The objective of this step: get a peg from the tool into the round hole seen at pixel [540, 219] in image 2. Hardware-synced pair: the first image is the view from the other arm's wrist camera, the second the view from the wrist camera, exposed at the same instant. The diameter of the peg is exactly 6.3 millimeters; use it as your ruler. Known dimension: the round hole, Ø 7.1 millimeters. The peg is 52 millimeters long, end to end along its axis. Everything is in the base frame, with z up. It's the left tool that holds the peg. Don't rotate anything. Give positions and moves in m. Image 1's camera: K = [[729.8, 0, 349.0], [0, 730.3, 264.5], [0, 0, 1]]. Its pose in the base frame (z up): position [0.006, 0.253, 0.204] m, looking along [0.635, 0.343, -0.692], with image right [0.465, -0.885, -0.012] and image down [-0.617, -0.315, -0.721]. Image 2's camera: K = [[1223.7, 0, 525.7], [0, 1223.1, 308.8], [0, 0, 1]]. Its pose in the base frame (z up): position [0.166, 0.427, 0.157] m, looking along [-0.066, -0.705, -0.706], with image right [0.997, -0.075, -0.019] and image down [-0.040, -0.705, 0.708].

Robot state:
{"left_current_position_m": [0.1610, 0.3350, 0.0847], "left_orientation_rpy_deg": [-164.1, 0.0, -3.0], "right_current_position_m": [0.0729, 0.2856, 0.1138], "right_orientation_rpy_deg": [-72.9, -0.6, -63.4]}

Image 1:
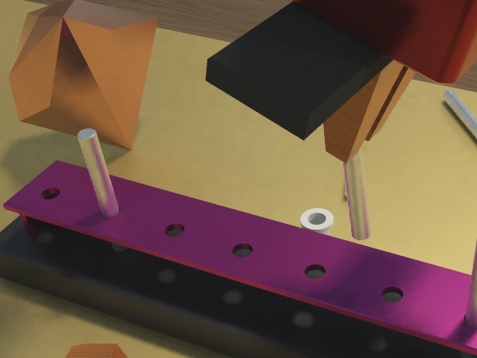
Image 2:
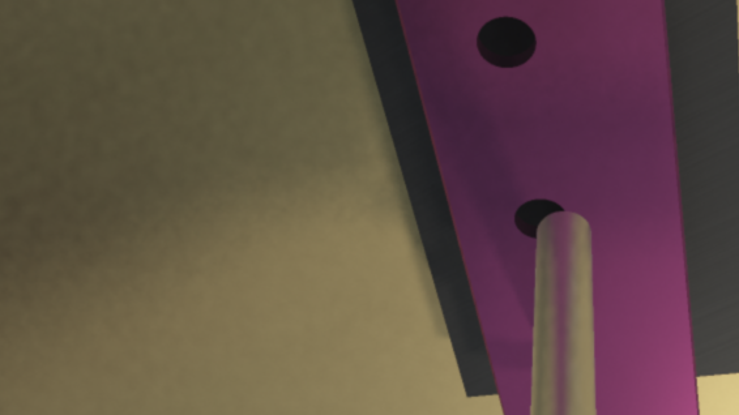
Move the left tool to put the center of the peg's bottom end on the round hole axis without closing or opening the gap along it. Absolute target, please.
[0.1572, 0.3219, 0.0847]
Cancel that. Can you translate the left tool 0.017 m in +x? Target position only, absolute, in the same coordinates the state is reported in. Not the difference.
[0.1780, 0.3350, 0.0847]
